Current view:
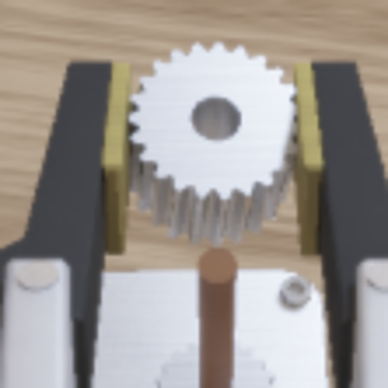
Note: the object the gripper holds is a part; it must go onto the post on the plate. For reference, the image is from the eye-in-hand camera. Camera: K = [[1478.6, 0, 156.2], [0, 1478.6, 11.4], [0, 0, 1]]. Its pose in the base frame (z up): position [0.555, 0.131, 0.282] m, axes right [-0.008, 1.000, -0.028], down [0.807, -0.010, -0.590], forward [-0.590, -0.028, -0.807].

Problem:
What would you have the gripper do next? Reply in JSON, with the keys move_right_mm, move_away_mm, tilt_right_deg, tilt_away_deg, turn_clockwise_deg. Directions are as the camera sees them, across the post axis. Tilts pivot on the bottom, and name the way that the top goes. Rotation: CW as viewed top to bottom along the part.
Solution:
{"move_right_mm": 1.4, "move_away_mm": -0.7, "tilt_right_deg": -4, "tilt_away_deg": 4, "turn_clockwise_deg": 0}

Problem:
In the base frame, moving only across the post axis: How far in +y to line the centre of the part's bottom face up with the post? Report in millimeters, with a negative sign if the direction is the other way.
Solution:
1.4

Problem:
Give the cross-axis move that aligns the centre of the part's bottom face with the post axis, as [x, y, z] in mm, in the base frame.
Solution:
[0.7, 1.4, 0.0]

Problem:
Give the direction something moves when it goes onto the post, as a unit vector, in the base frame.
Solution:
[0.00, 0.00, -1.00]

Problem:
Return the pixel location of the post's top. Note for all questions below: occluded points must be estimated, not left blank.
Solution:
(217, 265)

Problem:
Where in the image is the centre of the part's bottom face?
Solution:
(208, 170)

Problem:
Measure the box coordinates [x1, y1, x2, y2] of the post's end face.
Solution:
[197, 247, 237, 283]

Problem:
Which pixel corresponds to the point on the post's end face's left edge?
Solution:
(197, 265)

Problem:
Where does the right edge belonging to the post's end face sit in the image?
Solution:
(237, 265)

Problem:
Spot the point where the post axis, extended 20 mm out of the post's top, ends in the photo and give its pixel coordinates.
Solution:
(218, 201)

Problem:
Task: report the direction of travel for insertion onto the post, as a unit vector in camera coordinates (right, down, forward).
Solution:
[0.03, 0.59, 0.81]

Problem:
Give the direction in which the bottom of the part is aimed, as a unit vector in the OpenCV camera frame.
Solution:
[-0.04, 0.53, 0.85]

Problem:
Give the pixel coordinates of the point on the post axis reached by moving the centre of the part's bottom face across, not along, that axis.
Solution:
(218, 174)

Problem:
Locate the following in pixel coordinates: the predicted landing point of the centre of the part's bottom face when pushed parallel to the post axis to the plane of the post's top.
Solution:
(208, 261)
